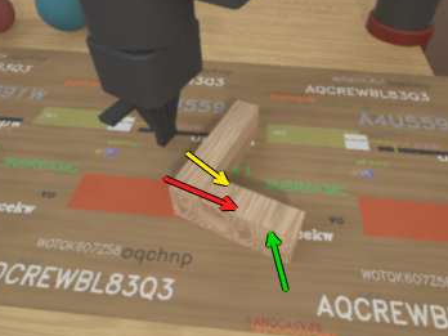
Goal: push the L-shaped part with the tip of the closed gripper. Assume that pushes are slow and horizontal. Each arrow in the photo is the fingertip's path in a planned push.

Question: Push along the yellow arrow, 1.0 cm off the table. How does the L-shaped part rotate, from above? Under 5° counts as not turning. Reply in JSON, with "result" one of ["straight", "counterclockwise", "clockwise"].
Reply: {"result": "straight"}

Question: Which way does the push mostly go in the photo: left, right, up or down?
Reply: right

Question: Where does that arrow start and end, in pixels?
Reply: From [187, 153] to [226, 183]
